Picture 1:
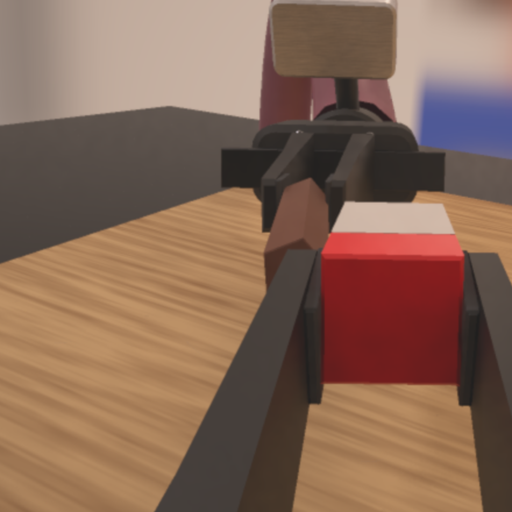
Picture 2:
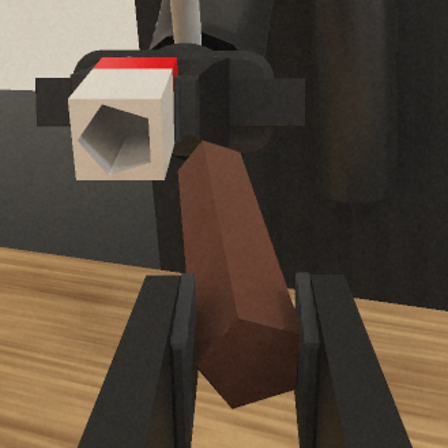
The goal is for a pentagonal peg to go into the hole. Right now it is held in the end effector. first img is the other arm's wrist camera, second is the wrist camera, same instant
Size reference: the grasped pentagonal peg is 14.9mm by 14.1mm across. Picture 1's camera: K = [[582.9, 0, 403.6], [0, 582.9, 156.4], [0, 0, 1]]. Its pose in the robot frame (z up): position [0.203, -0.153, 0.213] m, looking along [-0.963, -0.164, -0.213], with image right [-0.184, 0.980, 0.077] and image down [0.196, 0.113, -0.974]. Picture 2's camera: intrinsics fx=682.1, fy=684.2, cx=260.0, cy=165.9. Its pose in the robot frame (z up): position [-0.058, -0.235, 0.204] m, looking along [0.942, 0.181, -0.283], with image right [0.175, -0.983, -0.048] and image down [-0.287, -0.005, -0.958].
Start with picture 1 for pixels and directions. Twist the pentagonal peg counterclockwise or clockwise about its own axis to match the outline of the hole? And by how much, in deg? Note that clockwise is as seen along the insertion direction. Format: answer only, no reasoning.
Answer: Counterclockwise, 3 degrees
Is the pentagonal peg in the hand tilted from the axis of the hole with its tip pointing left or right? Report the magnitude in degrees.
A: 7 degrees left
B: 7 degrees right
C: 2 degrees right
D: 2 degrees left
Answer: B
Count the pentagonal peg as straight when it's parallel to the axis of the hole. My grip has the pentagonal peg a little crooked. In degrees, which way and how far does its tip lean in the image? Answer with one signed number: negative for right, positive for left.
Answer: -7°
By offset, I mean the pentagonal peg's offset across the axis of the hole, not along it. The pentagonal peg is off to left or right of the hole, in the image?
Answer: Left
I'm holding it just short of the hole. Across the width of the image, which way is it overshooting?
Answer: To the left.
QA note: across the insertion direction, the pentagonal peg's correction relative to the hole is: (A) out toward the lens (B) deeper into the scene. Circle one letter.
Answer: A
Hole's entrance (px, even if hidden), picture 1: [393, 248]
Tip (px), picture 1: [293, 271]
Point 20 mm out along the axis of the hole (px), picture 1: [393, 227]
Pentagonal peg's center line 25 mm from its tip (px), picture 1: [298, 238]
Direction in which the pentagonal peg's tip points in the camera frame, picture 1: [0.13, 0.15, -0.98]
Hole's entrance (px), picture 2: [117, 140]
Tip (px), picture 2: [211, 170]
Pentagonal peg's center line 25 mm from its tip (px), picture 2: [221, 215]
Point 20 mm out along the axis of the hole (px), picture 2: [100, 174]
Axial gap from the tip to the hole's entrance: 2.7 mm
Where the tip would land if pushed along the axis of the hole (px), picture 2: [212, 166]
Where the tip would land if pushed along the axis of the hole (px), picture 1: [291, 275]
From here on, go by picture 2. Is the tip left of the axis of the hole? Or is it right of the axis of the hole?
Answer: Right
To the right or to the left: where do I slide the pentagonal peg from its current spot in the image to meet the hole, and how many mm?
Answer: To the left, 22.7 mm
